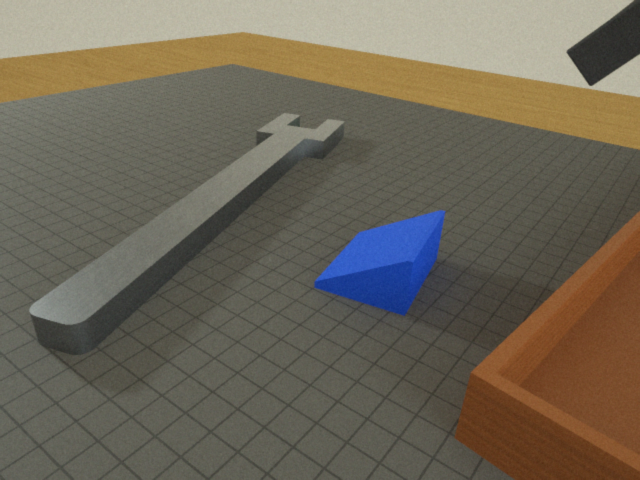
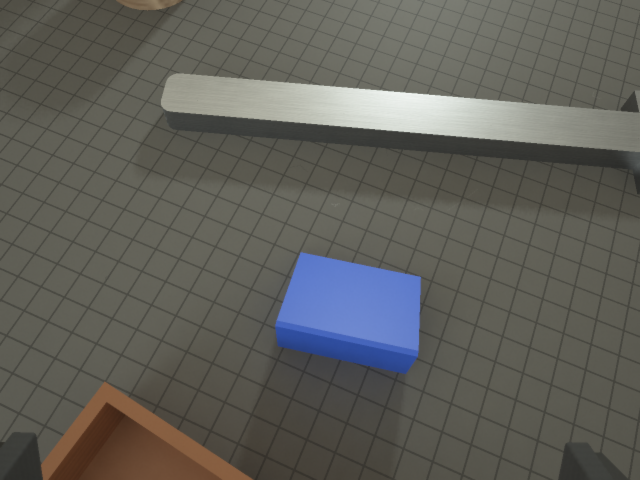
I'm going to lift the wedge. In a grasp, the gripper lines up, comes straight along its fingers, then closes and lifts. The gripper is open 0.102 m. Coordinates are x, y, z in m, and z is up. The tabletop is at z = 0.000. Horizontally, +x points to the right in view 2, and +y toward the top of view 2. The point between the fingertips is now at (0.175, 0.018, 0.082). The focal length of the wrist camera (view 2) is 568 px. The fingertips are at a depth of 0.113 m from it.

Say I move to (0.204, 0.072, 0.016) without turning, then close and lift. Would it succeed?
Yes

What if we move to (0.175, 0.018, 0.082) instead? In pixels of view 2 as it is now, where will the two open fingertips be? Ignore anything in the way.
(43, 466) and (558, 474)

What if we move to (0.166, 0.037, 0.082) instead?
(21, 365) and (500, 375)

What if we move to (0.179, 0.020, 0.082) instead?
(68, 453) and (578, 462)
